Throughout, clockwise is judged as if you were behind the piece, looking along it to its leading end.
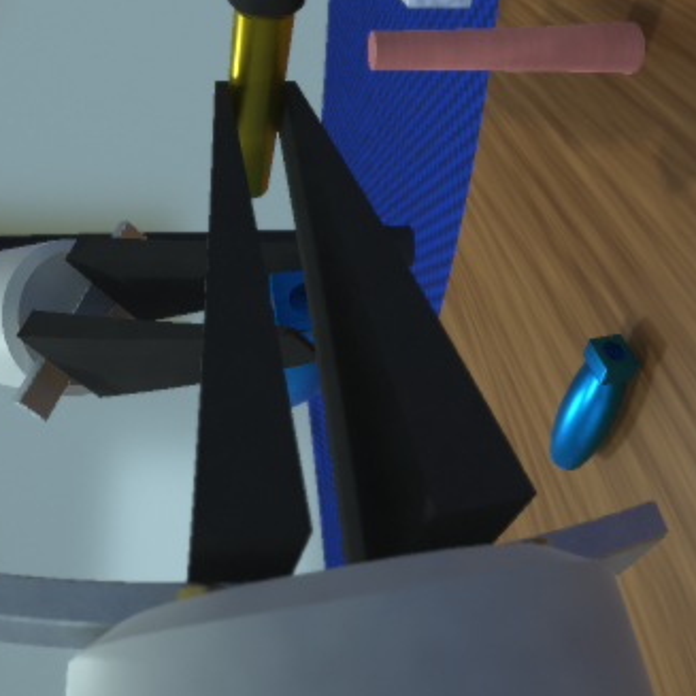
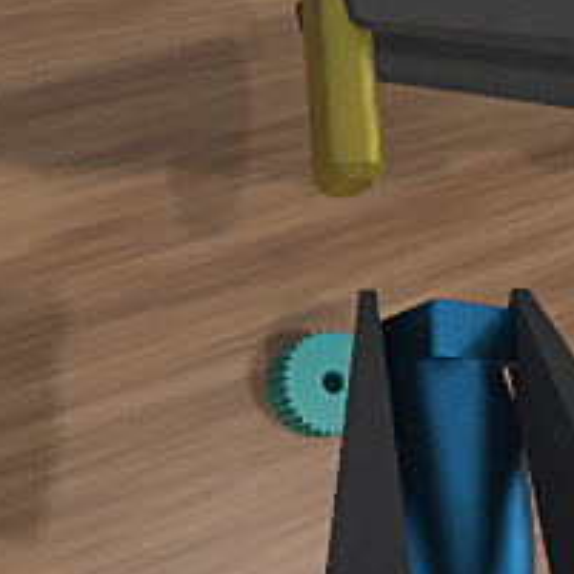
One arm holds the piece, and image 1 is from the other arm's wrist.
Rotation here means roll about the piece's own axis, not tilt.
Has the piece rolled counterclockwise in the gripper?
No
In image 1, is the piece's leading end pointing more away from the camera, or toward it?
Toward
